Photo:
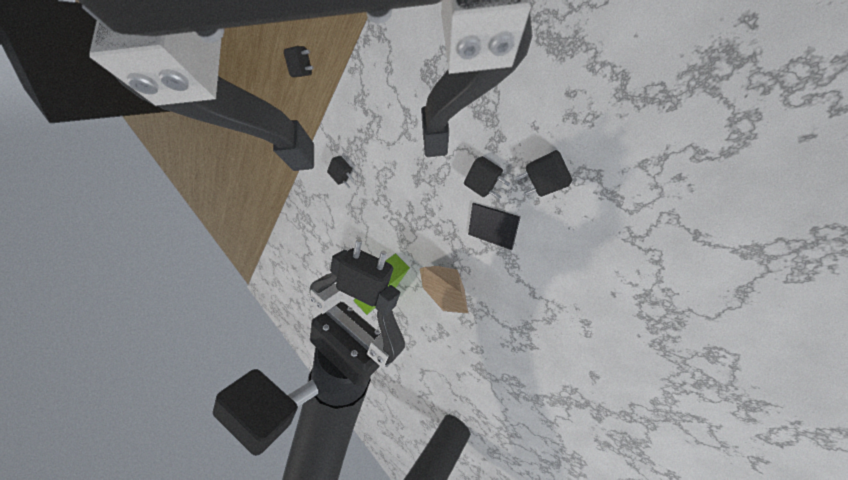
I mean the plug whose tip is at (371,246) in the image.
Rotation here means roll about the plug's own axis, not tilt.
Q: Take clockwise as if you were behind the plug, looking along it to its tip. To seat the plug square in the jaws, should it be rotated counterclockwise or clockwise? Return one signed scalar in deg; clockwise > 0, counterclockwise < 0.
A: -15.4
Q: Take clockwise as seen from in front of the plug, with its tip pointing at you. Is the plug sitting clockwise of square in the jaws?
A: No
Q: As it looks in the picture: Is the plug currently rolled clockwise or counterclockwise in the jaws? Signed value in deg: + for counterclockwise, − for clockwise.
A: 15.4
